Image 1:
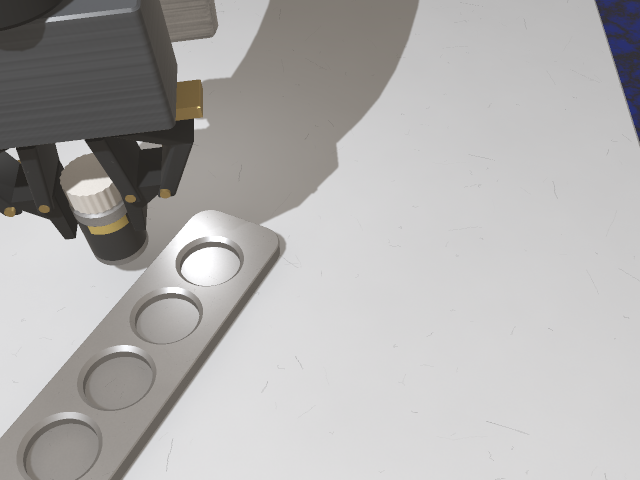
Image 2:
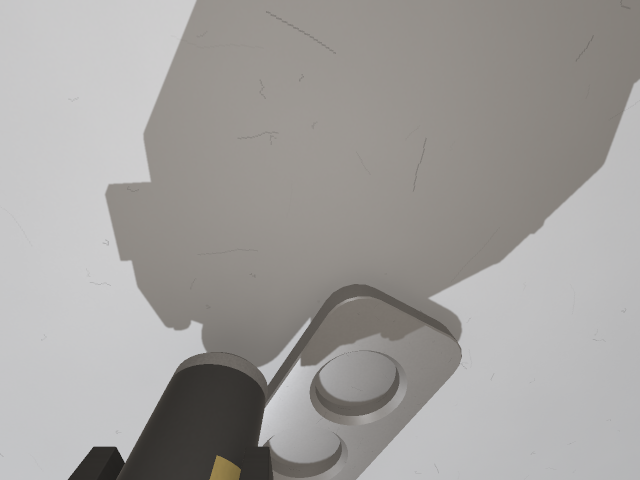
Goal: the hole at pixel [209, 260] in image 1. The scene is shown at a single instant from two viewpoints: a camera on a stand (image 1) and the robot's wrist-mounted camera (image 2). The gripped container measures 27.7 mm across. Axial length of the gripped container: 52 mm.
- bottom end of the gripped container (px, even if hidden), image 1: [121, 245]
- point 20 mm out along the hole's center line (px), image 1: [204, 231]
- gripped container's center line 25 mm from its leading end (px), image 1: [107, 212]
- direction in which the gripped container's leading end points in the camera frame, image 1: [0.07, 0.62, 0.78]
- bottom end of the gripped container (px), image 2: [223, 380]
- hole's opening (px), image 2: [358, 390]
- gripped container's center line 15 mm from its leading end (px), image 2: [205, 431]
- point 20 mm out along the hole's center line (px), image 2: [373, 451]
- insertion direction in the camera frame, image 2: [-0.07, -0.34, 0.94]
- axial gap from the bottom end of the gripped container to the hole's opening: 3.3 mm
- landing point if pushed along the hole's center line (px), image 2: [225, 371]
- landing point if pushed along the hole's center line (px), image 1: [123, 249]
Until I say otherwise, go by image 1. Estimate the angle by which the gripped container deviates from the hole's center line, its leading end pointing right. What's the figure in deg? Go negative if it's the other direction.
5
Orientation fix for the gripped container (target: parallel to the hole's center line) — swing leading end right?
no
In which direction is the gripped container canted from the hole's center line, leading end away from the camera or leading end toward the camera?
away
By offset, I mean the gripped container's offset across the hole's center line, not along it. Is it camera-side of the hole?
No.
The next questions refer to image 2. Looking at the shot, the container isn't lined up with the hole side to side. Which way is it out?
Left
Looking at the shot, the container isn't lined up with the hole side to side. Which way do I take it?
Right
